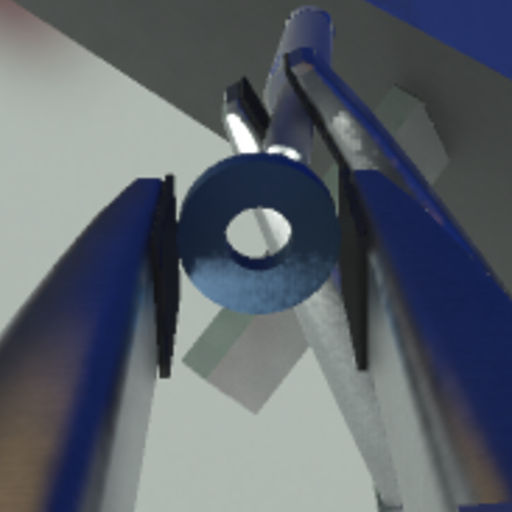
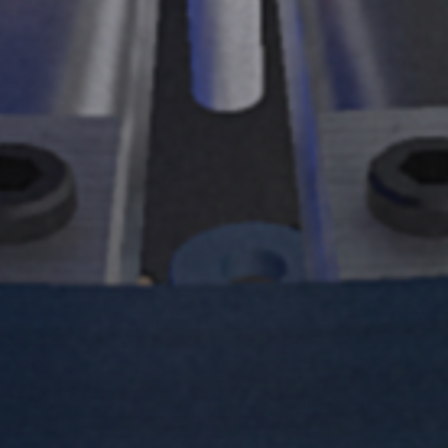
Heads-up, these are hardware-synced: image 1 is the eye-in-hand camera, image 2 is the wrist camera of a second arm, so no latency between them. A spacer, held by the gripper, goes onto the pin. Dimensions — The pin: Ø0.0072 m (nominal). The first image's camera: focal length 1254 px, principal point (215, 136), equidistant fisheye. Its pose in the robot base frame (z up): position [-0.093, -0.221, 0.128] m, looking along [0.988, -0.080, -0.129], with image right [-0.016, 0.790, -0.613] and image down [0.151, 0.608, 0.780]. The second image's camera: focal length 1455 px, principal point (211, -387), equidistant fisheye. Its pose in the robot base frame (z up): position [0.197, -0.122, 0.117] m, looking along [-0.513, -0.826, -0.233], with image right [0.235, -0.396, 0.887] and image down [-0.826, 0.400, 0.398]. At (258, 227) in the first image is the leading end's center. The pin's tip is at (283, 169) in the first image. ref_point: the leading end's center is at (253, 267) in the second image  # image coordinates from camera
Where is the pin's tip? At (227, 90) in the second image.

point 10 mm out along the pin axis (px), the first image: (280, 188)
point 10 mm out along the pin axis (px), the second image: (231, 164)
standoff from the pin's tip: 26.0 mm
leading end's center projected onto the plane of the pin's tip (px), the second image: (246, 88)
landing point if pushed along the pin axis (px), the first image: (270, 174)
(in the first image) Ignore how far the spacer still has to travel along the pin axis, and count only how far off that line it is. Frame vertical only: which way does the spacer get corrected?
Toward the top
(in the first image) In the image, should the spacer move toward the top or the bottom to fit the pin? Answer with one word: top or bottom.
top
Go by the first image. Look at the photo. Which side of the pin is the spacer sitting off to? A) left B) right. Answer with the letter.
A
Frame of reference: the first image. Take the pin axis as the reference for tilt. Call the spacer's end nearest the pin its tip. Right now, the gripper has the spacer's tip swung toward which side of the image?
Left
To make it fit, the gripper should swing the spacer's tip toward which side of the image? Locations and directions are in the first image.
Right
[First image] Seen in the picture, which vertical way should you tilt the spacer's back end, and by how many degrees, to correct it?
Up, 4°
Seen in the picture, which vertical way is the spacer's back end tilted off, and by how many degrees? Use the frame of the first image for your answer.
Down, 4°
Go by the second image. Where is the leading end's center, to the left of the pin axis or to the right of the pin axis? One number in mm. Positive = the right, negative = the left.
1.9
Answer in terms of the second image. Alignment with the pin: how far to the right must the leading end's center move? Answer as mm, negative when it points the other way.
-1.9
